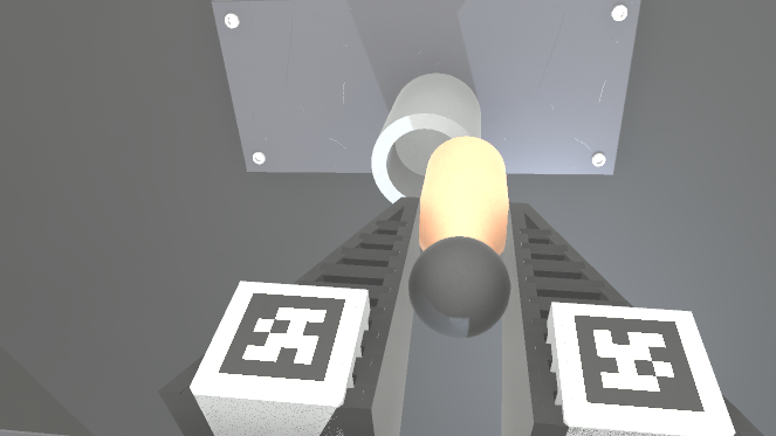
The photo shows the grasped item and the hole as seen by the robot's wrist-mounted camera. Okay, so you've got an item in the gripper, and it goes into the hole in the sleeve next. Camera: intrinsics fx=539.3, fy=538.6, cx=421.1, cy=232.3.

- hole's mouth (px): [425, 167]
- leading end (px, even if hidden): [465, 172]
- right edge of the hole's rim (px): [465, 172]
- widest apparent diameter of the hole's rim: 79 px
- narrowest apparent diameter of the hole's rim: 73 px
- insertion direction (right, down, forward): [0.09, -0.50, 0.86]
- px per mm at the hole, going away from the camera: 3.7
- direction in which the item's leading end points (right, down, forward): [0.09, -0.50, 0.86]
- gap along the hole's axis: 2.2 mm
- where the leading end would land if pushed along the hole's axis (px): [466, 169]
